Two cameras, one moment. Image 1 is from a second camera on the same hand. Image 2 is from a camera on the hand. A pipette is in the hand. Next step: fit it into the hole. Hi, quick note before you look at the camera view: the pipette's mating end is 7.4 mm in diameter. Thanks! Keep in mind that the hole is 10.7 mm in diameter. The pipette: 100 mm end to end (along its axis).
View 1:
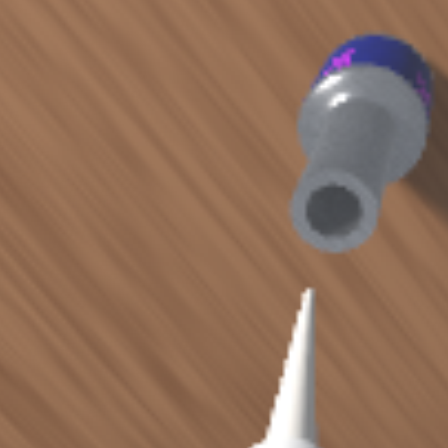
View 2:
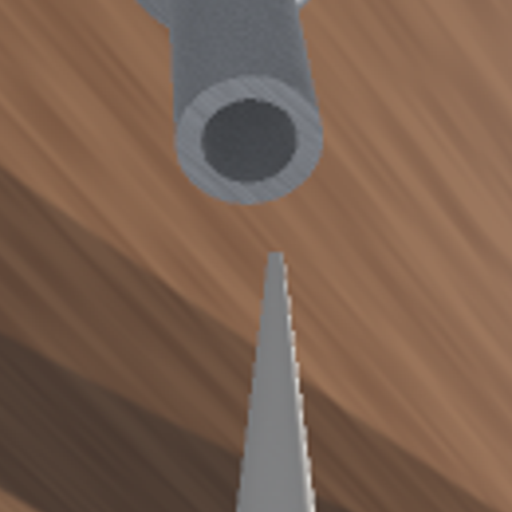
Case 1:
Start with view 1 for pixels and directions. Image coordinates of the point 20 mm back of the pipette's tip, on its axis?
(301, 355)

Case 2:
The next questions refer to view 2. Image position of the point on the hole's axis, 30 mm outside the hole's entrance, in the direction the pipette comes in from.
(269, 300)

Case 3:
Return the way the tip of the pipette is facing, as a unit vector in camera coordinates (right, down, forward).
[0.00, -0.50, 0.87]

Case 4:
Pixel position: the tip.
(275, 257)

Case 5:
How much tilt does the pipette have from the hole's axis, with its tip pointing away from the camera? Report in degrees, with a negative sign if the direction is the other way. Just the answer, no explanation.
+3.0

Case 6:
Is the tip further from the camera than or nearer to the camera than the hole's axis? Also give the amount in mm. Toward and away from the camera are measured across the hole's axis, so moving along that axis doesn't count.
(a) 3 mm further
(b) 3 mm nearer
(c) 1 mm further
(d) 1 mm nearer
b

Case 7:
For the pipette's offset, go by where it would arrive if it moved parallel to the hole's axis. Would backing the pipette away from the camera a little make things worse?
No

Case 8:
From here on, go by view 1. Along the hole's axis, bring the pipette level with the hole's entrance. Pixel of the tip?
(330, 229)

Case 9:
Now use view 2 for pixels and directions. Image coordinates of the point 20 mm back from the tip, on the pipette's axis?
(275, 381)

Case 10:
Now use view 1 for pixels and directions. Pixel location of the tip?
(309, 292)

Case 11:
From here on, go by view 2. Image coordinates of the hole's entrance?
(249, 141)

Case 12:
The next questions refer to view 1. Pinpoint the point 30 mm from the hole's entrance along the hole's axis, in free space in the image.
(311, 278)

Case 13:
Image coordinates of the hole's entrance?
(333, 211)

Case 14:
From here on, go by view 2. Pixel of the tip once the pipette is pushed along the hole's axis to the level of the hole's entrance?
(255, 113)

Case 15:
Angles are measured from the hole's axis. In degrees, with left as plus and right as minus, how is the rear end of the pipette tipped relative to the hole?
+4.1°

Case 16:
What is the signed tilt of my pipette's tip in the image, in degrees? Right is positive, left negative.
4.1°
